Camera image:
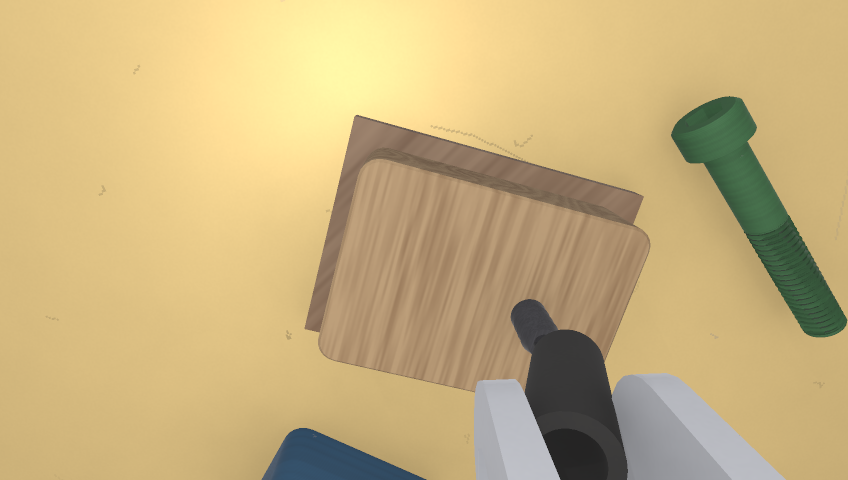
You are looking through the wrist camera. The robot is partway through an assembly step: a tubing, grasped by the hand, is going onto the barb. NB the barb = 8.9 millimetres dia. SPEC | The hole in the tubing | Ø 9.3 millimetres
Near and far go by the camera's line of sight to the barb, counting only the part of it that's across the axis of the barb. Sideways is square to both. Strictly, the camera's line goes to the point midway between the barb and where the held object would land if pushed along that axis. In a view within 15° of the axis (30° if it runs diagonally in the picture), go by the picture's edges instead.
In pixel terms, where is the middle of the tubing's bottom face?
[567, 363]

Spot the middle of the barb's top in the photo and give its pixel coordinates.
[543, 343]

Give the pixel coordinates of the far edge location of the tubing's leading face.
[582, 395]

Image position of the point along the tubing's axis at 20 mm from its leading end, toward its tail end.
[567, 407]

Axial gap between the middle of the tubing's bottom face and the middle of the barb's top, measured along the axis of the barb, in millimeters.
13.1 mm

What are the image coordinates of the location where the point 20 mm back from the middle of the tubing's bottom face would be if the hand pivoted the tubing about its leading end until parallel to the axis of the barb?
[605, 429]

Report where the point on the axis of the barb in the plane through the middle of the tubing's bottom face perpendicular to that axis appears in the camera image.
[560, 375]

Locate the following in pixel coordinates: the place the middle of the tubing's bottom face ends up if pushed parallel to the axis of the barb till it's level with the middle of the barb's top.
[548, 332]

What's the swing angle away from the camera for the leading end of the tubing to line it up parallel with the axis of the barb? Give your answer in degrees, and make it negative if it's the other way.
-17

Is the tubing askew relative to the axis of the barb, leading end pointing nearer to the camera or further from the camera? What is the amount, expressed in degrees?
17 deg further

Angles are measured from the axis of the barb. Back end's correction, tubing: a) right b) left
a

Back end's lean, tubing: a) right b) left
b

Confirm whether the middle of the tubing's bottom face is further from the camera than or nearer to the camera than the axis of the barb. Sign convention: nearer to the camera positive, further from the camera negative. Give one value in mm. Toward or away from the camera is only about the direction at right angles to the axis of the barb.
1.8

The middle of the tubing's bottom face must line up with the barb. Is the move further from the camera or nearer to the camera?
further

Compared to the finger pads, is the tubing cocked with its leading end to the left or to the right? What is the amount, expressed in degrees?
17 deg right

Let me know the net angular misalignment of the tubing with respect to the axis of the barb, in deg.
20
